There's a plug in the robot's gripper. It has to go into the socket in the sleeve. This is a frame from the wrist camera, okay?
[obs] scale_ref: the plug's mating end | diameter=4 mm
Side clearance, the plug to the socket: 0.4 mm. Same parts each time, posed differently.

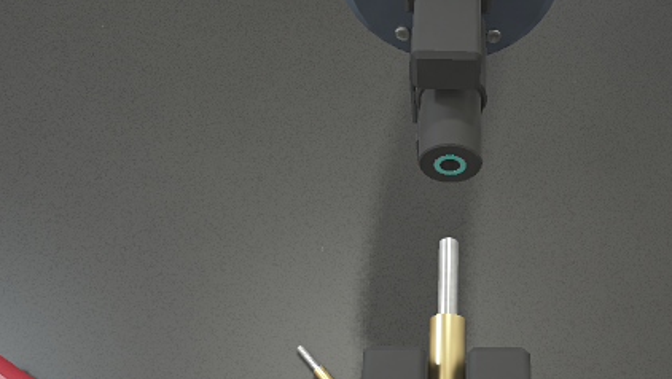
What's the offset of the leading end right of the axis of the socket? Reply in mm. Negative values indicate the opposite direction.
0.0
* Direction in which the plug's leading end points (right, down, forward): [0.00, -0.87, 0.49]

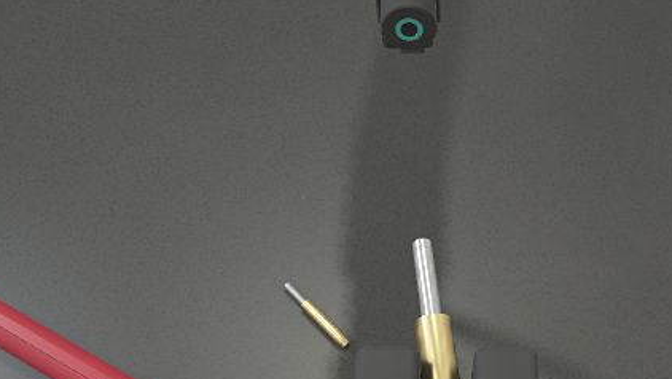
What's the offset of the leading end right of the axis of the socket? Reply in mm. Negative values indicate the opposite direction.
1.8
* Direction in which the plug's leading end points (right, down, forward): [-0.15, -0.87, 0.47]

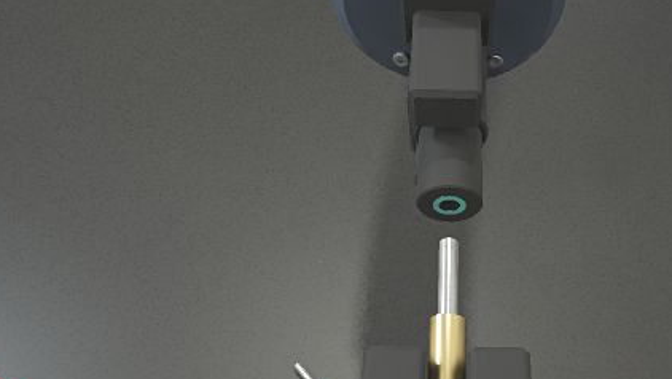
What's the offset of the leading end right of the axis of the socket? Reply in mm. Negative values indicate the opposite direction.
0.0
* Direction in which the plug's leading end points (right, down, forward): [0.00, -0.87, 0.49]

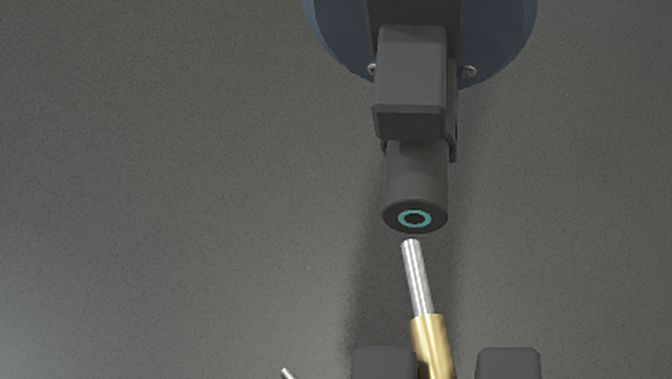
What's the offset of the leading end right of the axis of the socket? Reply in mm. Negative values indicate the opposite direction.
-0.8
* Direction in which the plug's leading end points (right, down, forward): [-0.22, -0.86, 0.46]

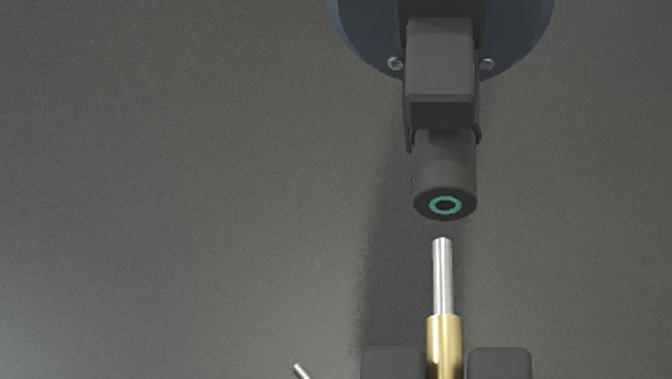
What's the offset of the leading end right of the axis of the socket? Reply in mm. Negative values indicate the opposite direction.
-0.7
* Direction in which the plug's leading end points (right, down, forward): [-0.04, -0.87, 0.48]
